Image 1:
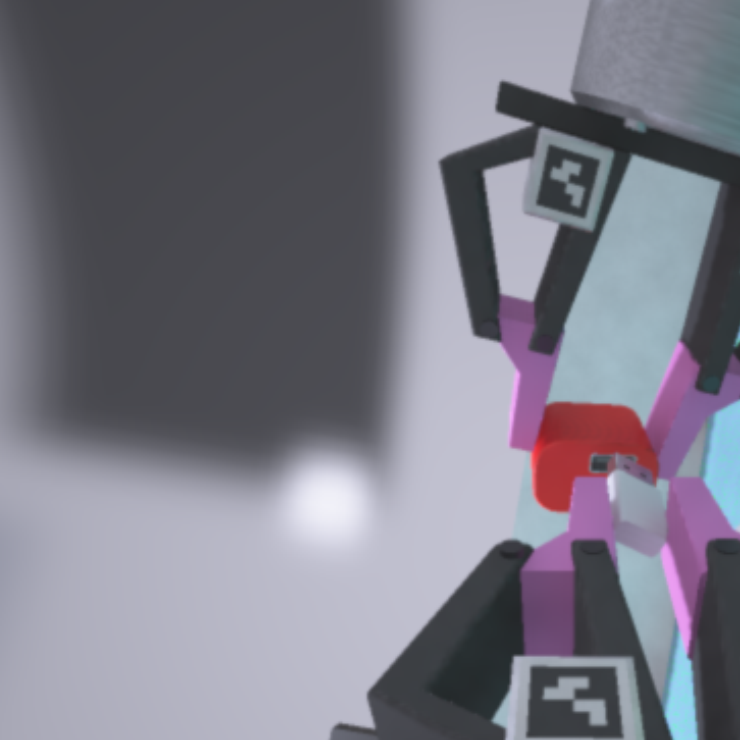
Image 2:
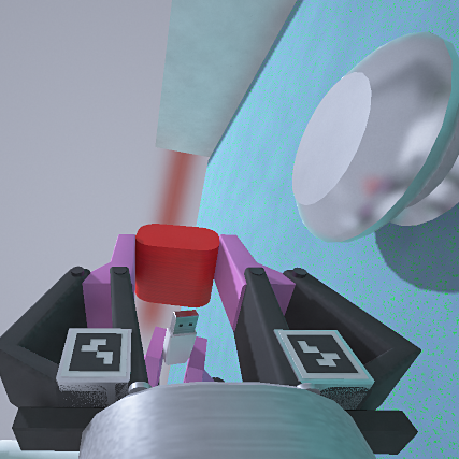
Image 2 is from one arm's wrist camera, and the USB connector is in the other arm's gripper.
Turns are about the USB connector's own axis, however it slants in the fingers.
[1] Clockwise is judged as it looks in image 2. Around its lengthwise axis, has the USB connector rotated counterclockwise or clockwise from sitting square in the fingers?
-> counterclockwise
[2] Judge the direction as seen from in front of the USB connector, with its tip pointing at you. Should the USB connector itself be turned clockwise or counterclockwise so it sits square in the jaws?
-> clockwise
